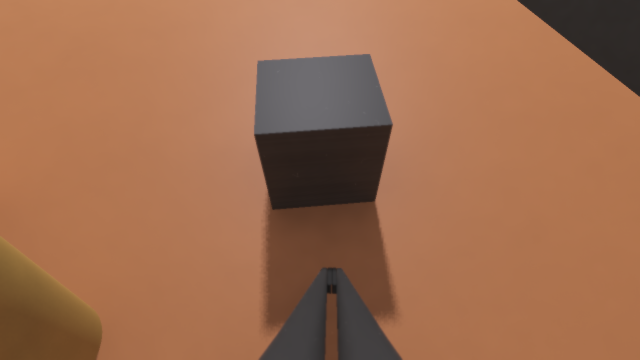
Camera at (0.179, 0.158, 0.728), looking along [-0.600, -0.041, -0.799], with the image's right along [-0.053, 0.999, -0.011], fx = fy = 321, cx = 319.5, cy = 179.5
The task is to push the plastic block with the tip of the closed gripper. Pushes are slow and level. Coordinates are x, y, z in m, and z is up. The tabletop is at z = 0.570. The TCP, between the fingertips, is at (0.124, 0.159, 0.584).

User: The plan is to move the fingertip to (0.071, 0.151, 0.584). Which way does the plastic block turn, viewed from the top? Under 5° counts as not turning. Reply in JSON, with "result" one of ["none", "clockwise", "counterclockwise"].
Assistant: {"result": "none"}

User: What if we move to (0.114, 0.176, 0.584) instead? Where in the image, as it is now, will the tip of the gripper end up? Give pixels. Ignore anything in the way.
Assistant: (367, 254)

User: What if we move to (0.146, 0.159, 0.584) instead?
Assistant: (330, 322)

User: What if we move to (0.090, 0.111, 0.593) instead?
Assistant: (239, 196)

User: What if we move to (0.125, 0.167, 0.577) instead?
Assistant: (348, 280)

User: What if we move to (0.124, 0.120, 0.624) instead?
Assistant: (227, 225)
